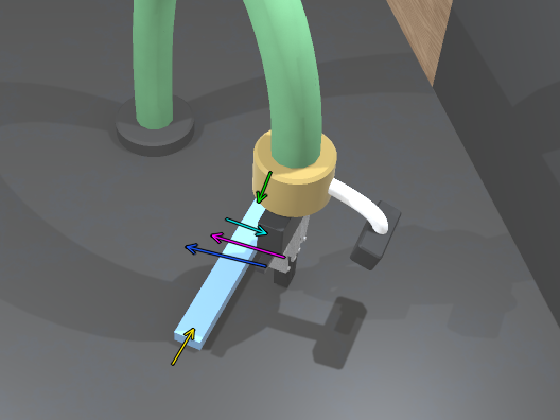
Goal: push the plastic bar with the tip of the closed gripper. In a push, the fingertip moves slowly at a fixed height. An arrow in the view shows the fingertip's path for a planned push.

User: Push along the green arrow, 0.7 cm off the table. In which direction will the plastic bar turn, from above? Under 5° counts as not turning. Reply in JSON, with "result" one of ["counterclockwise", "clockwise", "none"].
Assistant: {"result": "none"}
